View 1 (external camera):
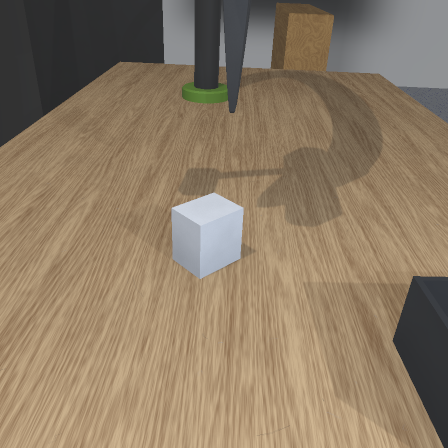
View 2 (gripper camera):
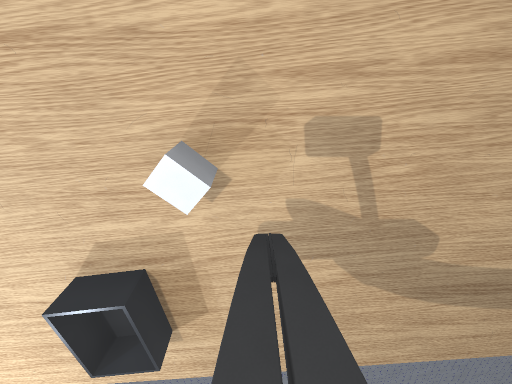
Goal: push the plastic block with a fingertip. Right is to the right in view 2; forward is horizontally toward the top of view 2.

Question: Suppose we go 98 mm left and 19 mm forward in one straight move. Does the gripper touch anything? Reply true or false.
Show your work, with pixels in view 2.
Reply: Path of the gripper's tip: [268, 235] to [101, 211]
Height above the table: 104 mm to 104 mm
Nothing is in the way.
Answer: false
